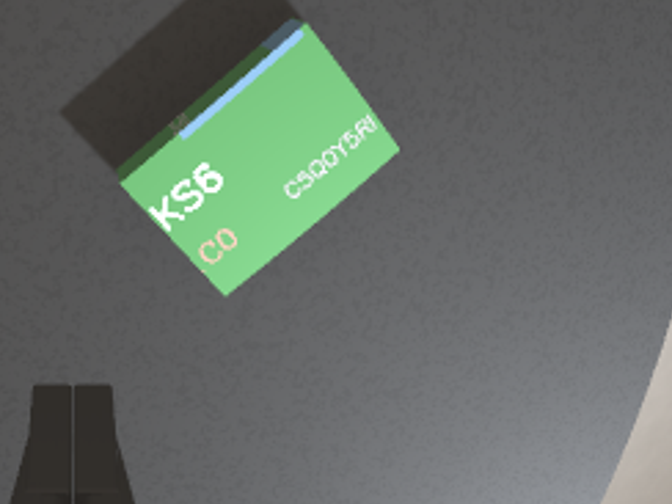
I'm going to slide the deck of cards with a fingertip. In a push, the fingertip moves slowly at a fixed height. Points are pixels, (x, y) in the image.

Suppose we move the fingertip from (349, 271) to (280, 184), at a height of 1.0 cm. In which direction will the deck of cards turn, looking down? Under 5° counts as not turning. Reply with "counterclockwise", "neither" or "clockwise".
neither
